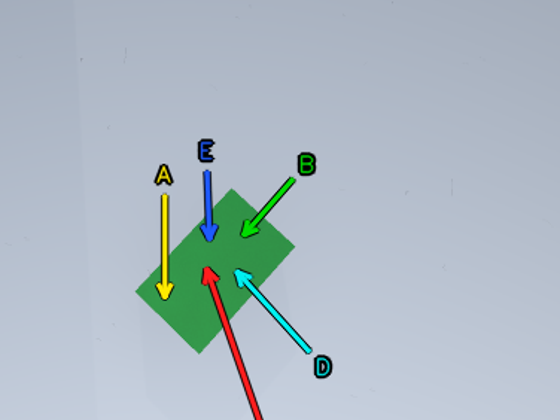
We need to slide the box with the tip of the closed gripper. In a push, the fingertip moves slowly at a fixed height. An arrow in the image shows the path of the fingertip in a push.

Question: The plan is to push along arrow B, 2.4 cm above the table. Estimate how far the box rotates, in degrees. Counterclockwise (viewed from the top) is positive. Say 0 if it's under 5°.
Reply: 0
